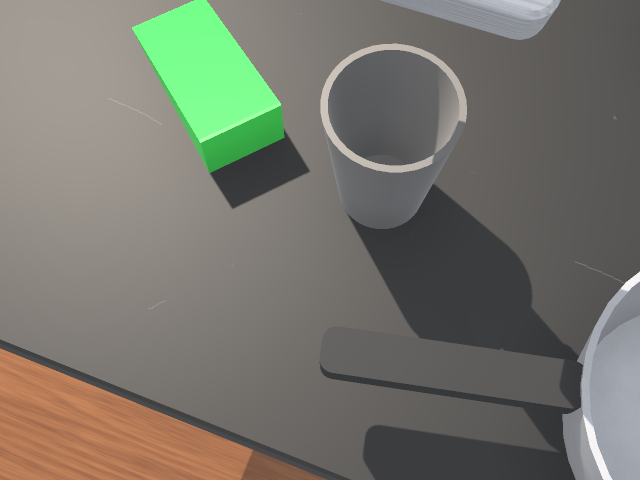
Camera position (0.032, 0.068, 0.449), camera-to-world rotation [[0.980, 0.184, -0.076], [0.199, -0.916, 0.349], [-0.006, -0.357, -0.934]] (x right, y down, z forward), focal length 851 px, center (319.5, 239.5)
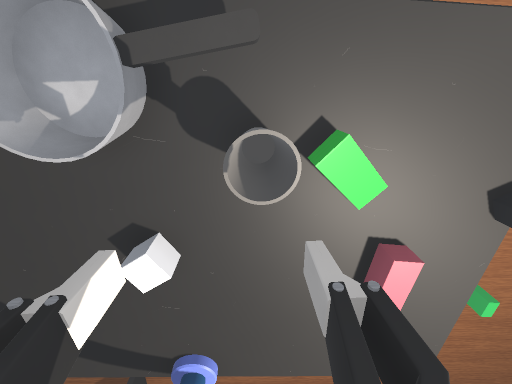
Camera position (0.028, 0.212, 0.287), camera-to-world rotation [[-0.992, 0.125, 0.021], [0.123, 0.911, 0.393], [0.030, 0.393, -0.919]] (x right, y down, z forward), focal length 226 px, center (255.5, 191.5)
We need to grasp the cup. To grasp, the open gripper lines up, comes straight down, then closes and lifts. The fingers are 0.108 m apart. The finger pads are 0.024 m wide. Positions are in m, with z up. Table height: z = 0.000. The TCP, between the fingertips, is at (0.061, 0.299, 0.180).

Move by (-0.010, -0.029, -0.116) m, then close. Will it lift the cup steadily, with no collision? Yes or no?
No

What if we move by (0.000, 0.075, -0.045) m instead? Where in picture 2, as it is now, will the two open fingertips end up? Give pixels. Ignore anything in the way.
(176, 296) and (296, 290)

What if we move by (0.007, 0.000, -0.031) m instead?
(133, 237) and (284, 230)

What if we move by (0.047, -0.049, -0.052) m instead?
(70, 170) and (221, 164)

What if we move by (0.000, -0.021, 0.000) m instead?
(106, 235) and (302, 227)

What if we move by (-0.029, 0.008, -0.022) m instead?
(183, 248) and (340, 241)

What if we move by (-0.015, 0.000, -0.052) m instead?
(172, 218) and (308, 213)

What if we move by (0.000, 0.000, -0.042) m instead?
(149, 228) and (292, 221)

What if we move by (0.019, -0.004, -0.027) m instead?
(112, 238) and (268, 231)
